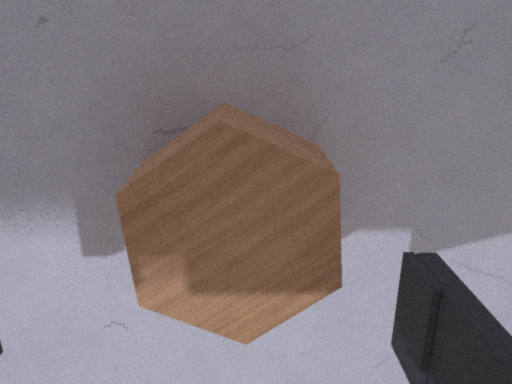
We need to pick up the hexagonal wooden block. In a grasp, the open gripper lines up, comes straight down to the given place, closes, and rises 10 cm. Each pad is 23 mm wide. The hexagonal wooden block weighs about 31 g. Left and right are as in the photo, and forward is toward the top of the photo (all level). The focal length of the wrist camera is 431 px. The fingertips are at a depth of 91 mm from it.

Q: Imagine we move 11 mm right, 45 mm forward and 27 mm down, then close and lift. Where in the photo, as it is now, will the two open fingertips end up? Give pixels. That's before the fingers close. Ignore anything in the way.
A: (65, 71) and (424, 72)

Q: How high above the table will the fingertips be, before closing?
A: 7 mm

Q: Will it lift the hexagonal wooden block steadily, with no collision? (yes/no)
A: no
